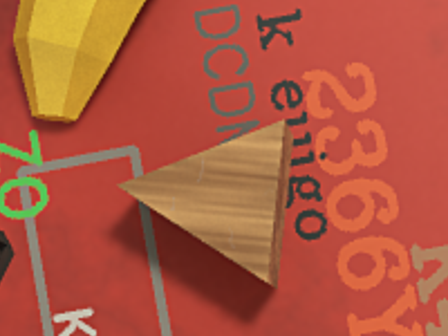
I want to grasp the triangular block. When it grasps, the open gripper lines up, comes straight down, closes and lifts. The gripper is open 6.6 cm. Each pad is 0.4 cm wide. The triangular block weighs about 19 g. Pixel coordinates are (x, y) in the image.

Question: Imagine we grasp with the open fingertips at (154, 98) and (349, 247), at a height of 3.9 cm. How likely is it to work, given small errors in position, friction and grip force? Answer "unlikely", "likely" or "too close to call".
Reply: unlikely
